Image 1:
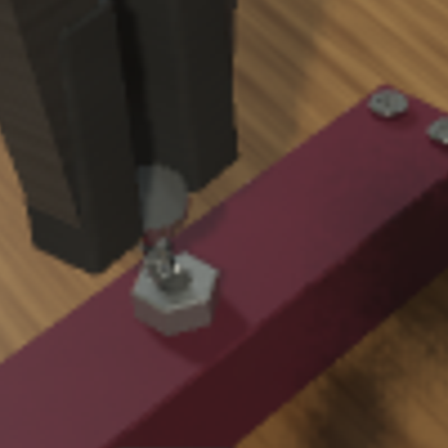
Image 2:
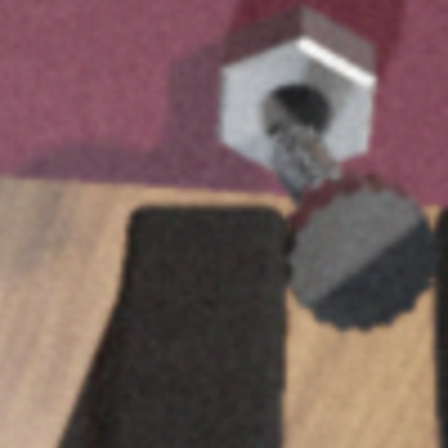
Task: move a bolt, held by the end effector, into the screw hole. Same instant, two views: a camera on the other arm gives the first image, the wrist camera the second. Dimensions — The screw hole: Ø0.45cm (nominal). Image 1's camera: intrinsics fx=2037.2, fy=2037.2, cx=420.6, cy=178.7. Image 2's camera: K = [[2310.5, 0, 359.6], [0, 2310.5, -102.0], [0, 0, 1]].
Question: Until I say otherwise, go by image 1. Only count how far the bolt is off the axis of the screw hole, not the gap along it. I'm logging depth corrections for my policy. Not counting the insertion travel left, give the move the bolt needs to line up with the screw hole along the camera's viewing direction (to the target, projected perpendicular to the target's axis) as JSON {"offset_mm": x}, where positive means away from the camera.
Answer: {"offset_mm": -1.8}
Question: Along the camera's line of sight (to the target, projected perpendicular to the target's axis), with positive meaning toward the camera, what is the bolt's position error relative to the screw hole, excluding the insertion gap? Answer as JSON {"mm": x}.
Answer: {"mm": -1.8}
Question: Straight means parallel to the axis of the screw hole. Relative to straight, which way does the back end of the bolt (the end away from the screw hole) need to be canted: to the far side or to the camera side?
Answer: Far side
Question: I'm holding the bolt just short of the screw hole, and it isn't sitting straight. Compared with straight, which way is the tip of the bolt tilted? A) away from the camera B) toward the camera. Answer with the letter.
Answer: A
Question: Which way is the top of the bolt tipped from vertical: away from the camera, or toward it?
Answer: toward
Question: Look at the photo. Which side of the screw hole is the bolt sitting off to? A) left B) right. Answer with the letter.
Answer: A
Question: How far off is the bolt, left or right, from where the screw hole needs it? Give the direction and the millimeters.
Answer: 1.8 mm left
